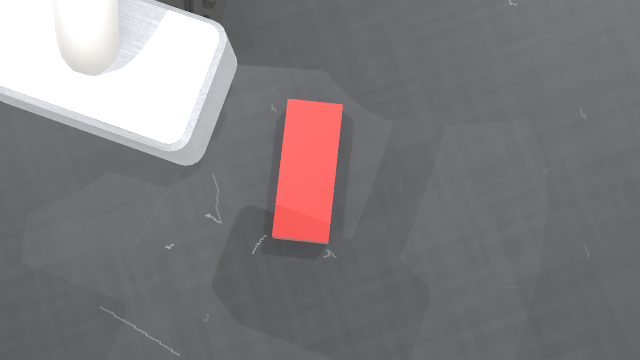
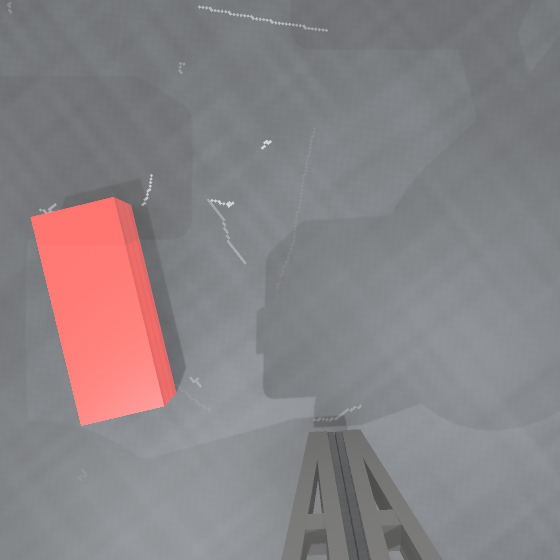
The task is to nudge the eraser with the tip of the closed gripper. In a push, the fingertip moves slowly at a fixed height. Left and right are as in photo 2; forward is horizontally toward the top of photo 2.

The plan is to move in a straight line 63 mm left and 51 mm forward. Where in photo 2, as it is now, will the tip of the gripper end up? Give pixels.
(88, 239)

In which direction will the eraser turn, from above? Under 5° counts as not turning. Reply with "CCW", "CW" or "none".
CCW
